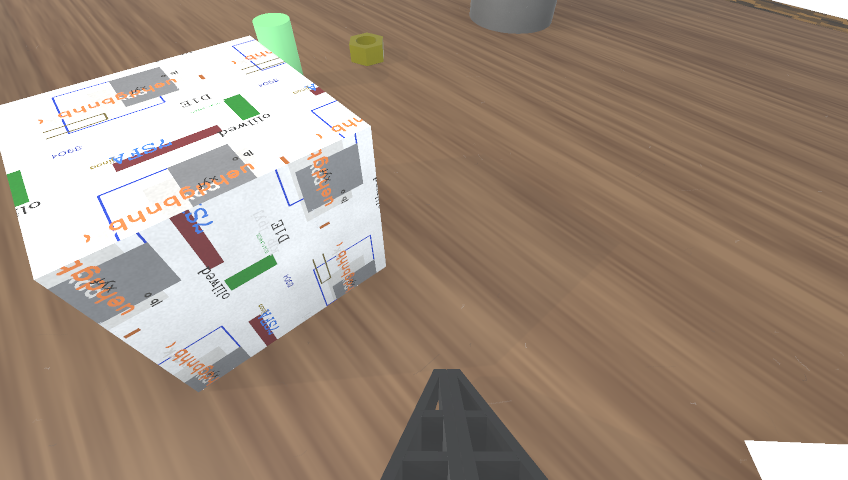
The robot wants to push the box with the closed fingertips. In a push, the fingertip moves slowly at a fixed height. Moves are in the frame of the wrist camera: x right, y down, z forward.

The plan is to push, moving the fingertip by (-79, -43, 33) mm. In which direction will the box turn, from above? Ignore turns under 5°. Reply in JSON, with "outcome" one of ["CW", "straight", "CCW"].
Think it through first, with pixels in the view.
The push goes from (446, 379) to (260, 253).
In the view, it goes mostly left.
The center of mass is at (225, 202). Projected to the push's height, it's at (250, 247).
The push's line passes through the center of mass.
Pushing left, through the center of mass, slides it with almost no turn.
Answer: {"outcome": "straight"}
